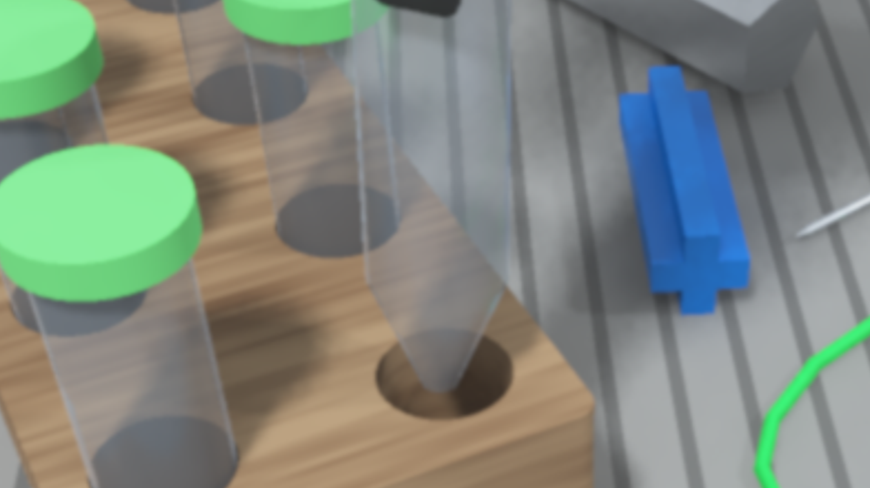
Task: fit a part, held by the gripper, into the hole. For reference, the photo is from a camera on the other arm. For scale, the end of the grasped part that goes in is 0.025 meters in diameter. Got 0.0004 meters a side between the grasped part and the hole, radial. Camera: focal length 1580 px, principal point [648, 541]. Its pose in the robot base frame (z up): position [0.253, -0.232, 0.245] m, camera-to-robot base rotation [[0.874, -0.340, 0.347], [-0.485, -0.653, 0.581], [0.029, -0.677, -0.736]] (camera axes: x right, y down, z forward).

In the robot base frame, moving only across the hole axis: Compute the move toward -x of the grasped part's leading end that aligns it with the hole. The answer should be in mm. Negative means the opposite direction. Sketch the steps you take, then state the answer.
Move to the right ≈ 1.0 mm, along [0.94, -0.35, 0.00]
Move further from the camera ≈ 3.9 mm, along [0.35, 0.94, 0.00]
x: 1.0 × 0.94 + 3.9 × 0.35 = 2.3 mm
Final answer: -2.3
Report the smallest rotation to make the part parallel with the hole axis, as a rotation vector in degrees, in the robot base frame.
[7, -6, 0]
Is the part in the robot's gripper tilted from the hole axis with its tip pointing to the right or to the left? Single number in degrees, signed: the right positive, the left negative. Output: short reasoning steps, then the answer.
Tip at [439, 383]
50 mm back along its center line: [434, 126]
If it were straight, that would be at [418, 149]
The difference has a component of 17.4 px to the right
At about 6.2 px/mm, that's 17.4 / 6.2 = 2.8 mm
Its top leans asin(2.8 / 50) = 3° that way, so its tip points to the left
Final answer: -3
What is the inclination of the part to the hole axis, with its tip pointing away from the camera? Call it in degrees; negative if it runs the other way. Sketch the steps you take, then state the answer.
If it were straight, the part would be seen about 48° from end-on
It's seen about 57° from end-on
Its top leans 57 - 48 = 9° further from the camera, so its tip points nearer to the camera
Final answer: -9
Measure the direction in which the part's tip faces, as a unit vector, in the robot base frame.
[-0.11, -0.12, -0.99]
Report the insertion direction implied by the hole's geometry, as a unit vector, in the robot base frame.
[0.00, 0.00, -1.00]
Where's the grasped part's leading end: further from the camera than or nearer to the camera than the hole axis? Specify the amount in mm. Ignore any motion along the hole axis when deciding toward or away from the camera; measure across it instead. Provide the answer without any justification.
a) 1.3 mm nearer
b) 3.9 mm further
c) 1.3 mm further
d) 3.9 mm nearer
d
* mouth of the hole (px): [444, 373]
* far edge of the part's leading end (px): [439, 373]
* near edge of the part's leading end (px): [440, 392]
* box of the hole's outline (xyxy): [374, 328, 513, 420]
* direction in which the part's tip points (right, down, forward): [-0.06, 0.78, 0.62]
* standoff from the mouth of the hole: 1.1 mm
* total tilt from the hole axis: 9 degrees
